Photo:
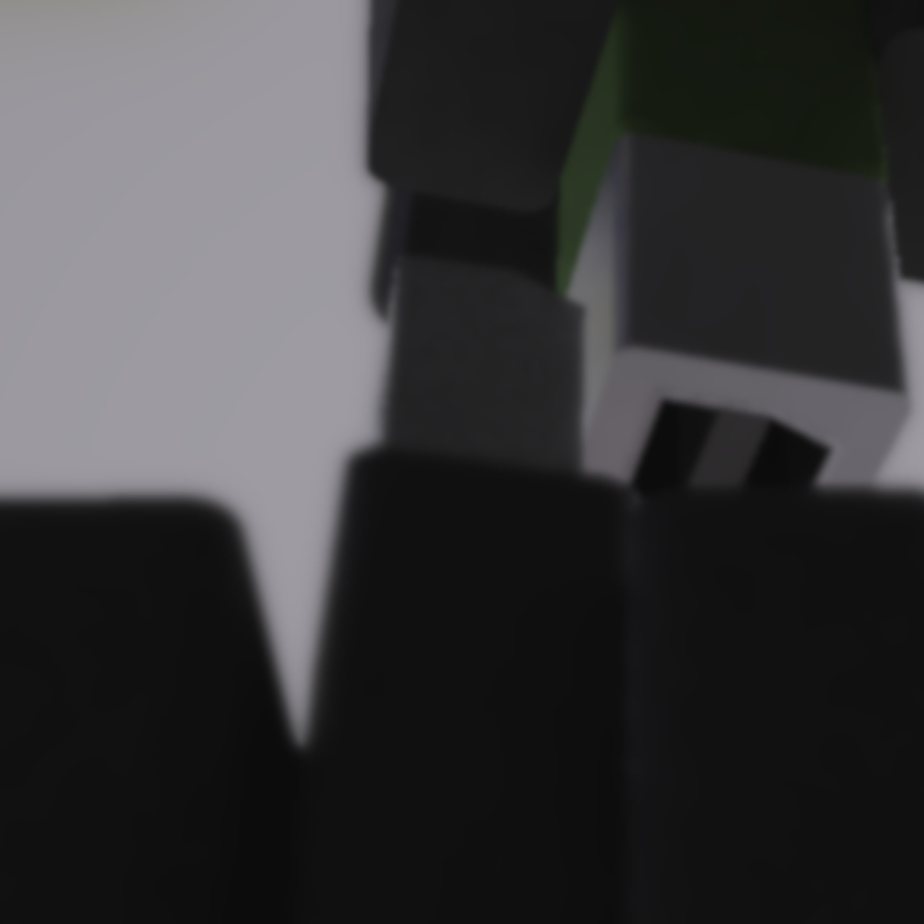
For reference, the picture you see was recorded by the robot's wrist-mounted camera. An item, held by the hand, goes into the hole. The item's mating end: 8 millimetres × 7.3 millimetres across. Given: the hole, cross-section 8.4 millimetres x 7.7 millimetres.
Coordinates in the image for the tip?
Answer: (479, 338)
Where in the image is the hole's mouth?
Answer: (724, 478)
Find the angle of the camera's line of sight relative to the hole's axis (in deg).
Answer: 48.8
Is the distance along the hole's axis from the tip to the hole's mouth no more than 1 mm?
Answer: yes
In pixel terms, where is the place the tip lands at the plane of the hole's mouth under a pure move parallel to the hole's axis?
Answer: (480, 331)
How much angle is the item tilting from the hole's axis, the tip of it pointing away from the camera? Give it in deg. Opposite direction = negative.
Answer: 0.0
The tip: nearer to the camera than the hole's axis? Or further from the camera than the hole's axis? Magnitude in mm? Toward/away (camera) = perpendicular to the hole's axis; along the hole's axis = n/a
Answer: 8.6 mm nearer
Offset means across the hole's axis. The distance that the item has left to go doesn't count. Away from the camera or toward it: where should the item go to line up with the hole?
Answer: Away from it
